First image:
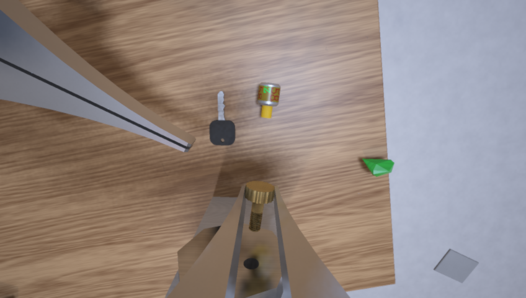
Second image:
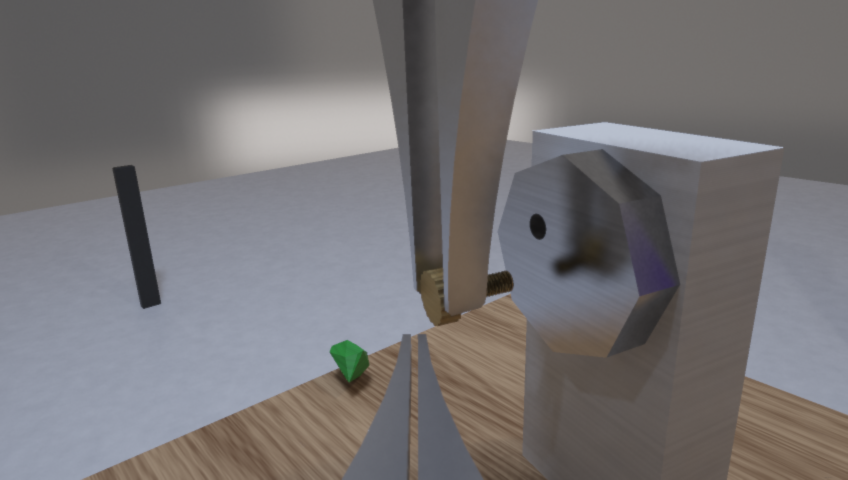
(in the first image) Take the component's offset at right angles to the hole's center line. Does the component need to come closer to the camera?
Yes.

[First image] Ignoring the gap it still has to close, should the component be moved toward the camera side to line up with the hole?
Yes

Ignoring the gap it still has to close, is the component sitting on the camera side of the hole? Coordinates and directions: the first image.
No

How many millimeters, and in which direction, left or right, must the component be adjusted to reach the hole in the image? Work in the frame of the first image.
1 mm, left

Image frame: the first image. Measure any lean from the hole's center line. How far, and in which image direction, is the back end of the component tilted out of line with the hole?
6° to the right

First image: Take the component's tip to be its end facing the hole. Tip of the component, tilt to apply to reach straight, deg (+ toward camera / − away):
-2°

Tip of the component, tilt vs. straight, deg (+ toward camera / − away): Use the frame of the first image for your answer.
2°
